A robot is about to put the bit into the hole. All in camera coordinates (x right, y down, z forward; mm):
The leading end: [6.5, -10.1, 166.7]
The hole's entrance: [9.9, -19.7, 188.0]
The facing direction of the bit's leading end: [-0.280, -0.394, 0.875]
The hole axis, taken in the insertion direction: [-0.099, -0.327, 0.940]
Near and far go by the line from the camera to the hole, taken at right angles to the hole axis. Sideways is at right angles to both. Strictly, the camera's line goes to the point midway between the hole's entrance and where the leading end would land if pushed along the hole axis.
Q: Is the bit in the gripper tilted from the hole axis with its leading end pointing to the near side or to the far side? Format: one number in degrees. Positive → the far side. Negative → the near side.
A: -10
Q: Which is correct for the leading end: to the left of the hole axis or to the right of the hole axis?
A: left
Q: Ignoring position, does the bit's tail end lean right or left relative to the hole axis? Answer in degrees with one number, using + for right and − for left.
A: 7
